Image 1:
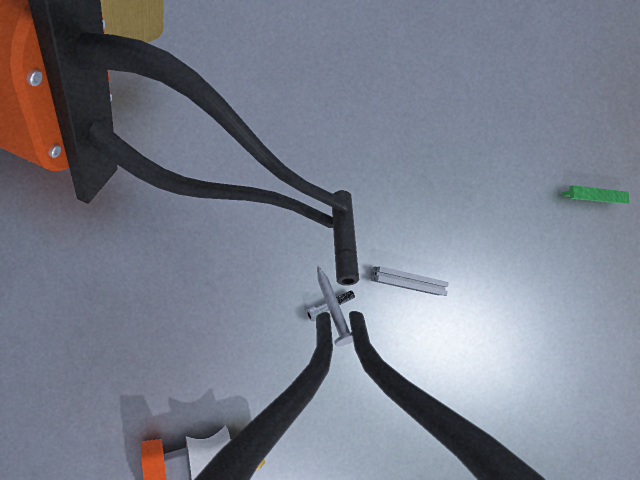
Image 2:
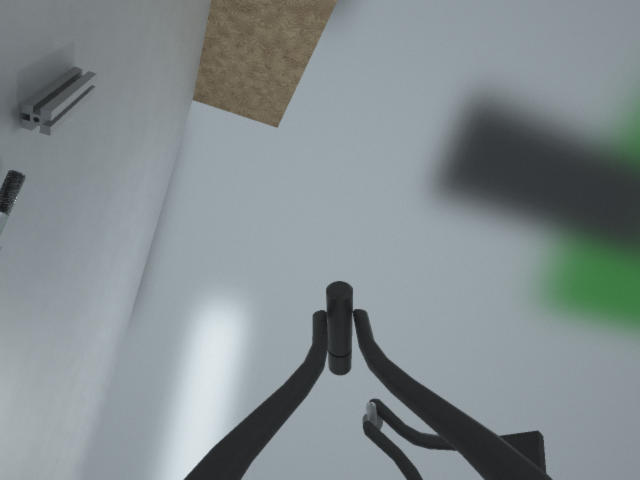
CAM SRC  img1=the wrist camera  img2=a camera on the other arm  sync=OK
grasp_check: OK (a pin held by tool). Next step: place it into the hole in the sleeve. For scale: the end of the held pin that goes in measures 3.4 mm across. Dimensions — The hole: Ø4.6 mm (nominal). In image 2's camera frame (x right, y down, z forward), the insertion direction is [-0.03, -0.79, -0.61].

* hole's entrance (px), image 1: [347, 281]
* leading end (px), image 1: [317, 265]
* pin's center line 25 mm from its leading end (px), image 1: [345, 336]
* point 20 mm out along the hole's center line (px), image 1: [352, 336]
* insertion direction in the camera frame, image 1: [-0.04, -0.86, 0.51]
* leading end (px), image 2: [370, 402]
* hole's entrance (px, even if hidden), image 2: [339, 366]
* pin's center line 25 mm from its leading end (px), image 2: [372, 421]
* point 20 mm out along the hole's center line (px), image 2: [340, 398]
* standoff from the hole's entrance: 0.2 mm
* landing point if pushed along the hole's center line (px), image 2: [370, 402]
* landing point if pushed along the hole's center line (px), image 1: [317, 265]
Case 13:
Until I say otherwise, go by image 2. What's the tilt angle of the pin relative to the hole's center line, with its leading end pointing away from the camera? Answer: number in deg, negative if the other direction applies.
-17
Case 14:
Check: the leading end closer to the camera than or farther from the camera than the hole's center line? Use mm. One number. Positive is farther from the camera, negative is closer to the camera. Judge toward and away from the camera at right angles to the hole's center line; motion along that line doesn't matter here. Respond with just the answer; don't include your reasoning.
-13.1
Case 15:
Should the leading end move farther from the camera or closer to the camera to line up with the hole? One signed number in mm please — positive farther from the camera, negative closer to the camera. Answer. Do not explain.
13.1
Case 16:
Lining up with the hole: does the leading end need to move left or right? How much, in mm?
left, 10.5 mm
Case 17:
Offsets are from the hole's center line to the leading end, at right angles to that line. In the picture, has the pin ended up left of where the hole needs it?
No
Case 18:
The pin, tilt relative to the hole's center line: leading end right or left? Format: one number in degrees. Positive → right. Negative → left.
-4
